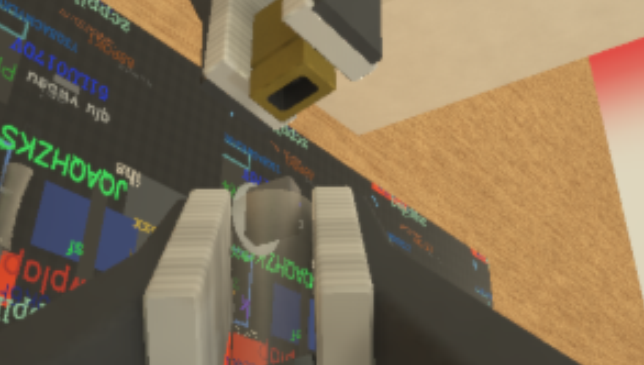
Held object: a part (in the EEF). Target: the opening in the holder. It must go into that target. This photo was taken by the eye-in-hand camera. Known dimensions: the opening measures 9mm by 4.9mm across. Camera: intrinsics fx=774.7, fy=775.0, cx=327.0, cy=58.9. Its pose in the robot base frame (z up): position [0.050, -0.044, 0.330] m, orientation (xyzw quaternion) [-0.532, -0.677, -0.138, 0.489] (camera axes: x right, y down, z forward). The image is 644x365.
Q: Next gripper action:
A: Turn the part 16.7° counterclockwise, as seen from its back end. Move the part 3.1 mm right and 2.6 mm towards the camera. Then slide it straight in.

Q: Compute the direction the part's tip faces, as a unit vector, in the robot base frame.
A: [-0.95, 0.25, -0.17]

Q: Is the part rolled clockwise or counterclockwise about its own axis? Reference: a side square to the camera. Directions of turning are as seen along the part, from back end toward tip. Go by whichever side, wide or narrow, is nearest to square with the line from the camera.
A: counterclockwise

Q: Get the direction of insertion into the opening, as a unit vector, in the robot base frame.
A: [-0.95, 0.25, -0.17]

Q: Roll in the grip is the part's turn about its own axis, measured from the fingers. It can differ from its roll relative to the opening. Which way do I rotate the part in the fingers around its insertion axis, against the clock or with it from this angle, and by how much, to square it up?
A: With the clock, 23.3°

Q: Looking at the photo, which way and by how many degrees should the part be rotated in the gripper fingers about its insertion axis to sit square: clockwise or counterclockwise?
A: clockwise, 23.3°

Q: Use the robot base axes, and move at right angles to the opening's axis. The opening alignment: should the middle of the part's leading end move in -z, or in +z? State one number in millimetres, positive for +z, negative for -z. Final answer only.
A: 4.0

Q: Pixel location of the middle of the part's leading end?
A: [273, 188]

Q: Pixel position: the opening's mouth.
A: [292, 94]

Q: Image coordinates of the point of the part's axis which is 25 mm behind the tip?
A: [270, 331]

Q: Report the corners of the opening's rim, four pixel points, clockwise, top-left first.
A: [264, 98], [302, 73], [321, 89], [282, 113]

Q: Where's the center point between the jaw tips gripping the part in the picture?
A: [272, 251]

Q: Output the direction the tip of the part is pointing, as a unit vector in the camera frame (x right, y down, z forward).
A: [-0.04, -0.66, 0.75]

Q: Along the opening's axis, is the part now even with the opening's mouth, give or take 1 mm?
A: no

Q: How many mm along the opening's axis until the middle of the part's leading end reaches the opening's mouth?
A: 19.2 mm

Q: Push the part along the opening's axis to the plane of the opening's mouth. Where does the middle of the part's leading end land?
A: [275, 104]

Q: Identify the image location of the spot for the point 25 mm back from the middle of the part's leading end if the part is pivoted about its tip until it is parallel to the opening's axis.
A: [270, 331]
